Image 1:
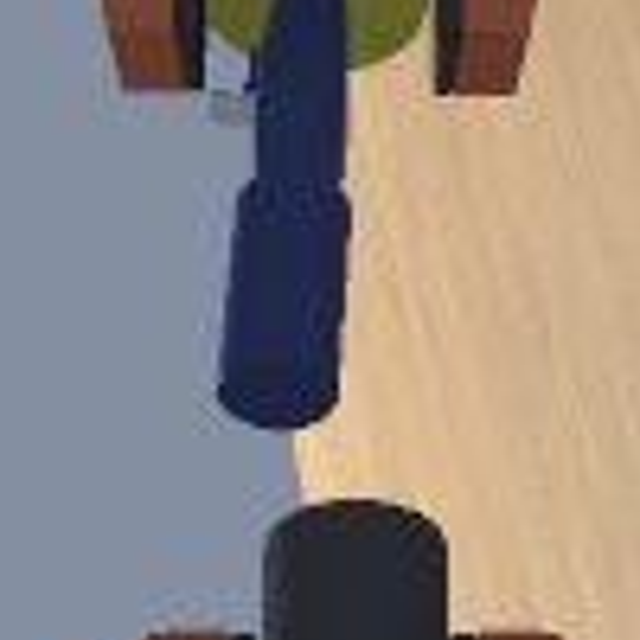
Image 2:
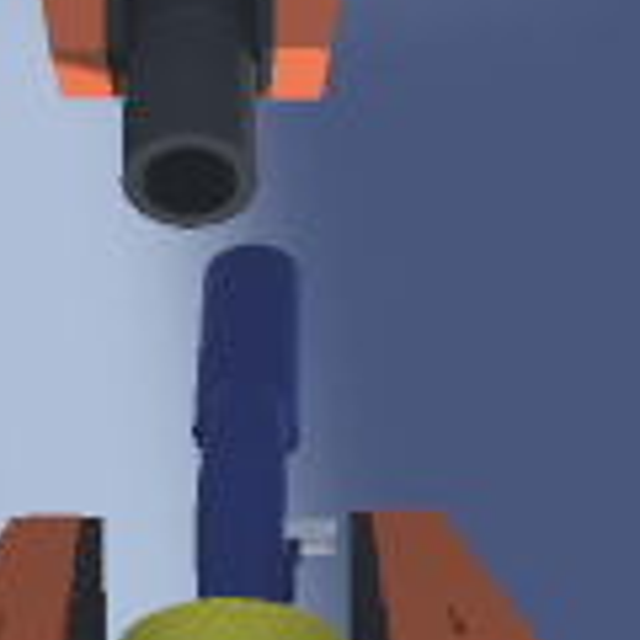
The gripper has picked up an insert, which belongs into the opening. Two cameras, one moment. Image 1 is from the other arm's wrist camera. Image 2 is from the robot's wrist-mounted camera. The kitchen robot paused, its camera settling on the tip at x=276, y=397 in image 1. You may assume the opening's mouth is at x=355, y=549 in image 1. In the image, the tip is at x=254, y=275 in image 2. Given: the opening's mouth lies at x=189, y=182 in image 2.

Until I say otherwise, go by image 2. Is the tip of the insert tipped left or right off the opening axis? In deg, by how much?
right, 3.1 deg
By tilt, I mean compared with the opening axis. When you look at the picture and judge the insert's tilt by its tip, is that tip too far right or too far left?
The tip is too far right.
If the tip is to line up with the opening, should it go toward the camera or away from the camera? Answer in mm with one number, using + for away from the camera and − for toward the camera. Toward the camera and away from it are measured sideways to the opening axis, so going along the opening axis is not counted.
1
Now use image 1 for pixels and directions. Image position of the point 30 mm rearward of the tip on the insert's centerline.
x=310, y=25
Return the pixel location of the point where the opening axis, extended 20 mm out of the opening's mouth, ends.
x=356, y=270
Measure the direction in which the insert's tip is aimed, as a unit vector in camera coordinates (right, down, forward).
[-0.05, 0.76, -0.65]
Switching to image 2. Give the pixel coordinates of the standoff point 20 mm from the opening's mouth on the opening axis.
x=188, y=389
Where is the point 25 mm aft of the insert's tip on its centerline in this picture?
x=240, y=566
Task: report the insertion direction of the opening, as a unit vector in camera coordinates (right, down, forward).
[-0.02, -0.66, 0.75]
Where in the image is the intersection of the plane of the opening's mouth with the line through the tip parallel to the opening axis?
x=251, y=176
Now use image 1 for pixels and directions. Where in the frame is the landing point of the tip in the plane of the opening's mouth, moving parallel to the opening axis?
x=272, y=543
